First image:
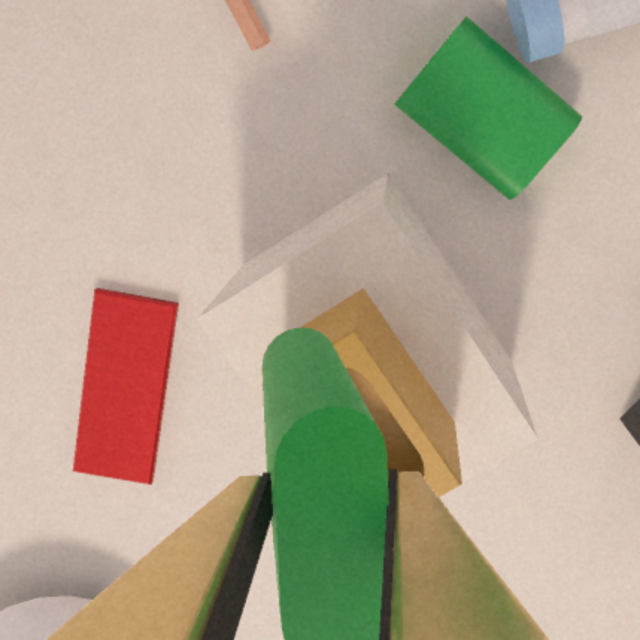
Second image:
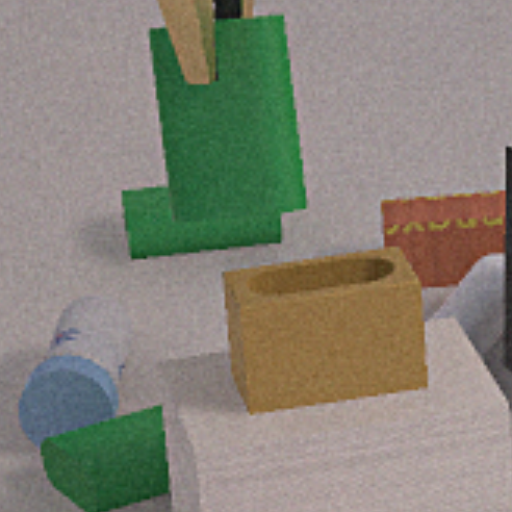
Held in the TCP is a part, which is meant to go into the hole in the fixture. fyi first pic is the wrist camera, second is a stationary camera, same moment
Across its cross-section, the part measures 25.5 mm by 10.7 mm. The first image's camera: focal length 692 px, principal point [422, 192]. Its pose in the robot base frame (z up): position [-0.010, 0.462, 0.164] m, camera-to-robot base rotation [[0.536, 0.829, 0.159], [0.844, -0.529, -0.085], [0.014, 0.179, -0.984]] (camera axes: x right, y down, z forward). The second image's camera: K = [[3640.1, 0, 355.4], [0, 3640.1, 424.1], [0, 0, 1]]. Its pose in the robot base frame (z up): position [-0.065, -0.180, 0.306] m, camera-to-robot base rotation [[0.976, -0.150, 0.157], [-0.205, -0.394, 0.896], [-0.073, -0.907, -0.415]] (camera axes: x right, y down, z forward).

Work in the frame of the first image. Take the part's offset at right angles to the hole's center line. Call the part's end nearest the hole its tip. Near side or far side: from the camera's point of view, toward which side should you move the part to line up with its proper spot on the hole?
Far side
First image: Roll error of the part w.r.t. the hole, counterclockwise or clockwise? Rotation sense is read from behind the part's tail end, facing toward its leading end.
Clockwise
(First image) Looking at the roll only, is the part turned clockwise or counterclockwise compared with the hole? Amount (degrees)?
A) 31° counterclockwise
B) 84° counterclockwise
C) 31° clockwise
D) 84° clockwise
C
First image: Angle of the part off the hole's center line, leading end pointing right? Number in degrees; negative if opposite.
-12
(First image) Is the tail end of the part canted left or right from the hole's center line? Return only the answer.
Right
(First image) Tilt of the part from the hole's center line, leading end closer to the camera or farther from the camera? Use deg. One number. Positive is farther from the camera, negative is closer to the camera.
+11
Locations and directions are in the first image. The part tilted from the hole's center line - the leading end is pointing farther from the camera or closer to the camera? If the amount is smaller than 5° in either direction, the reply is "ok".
Farther
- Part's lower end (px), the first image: [302, 415]
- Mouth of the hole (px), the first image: [363, 436]
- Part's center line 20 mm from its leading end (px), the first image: [317, 474]
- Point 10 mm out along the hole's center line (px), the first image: [358, 471]
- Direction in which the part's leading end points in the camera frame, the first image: [-0.26, -0.03, 0.97]
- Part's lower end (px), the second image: [240, 214]
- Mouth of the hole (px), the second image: [320, 275]
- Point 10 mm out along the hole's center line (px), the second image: [316, 224]
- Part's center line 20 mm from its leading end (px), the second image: [225, 103]
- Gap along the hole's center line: 14 mm
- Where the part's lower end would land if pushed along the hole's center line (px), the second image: [246, 287]
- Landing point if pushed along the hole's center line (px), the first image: [315, 372]
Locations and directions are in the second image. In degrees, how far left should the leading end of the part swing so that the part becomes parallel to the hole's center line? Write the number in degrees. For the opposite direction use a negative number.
+2
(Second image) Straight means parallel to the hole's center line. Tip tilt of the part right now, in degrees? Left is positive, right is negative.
-2°
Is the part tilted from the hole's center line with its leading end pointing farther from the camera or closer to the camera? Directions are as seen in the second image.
Closer
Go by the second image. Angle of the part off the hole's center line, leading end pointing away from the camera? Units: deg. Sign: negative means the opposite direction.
-16
